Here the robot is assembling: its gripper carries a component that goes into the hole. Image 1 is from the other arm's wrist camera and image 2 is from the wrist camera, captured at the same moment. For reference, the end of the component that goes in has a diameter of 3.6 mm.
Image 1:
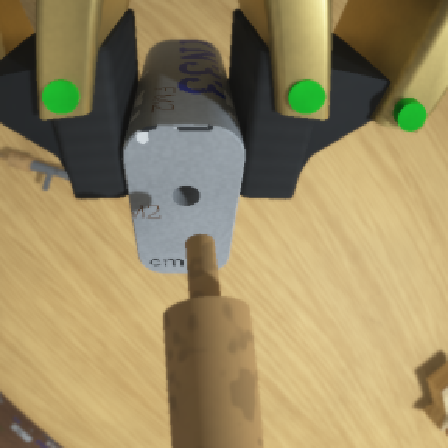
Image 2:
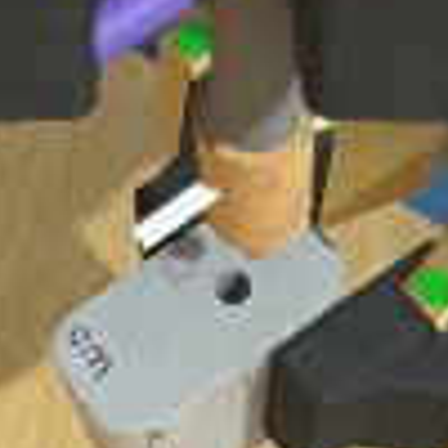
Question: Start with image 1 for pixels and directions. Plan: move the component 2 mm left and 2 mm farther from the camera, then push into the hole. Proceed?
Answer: No. Tilt the component's rear end 3 degrees left and 5 degrees closer to the camera, pivoting on its tip. Then make that move, and slide it straight in.
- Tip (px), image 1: x=199, y=241
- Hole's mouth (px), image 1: x=186, y=196
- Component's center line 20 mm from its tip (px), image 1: x=214, y=409
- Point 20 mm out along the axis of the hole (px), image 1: x=186, y=320
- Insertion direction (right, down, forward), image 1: [0.00, -0.85, 0.53]
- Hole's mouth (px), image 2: x=232, y=287
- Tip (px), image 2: x=258, y=243
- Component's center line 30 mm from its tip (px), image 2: x=253, y=83
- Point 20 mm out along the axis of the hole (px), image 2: x=233, y=190
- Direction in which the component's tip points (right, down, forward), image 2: [0.05, 0.24, 0.97]
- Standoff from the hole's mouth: 10 mm
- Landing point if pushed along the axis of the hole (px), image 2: x=255, y=288
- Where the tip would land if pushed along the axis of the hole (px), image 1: x=197, y=186
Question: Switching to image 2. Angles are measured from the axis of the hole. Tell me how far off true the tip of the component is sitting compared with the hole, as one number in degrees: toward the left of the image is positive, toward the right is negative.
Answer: -2°
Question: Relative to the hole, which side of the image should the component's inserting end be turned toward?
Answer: Left
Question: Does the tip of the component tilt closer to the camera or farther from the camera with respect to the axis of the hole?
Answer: Farther
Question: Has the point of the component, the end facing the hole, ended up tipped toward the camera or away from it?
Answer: Away from it
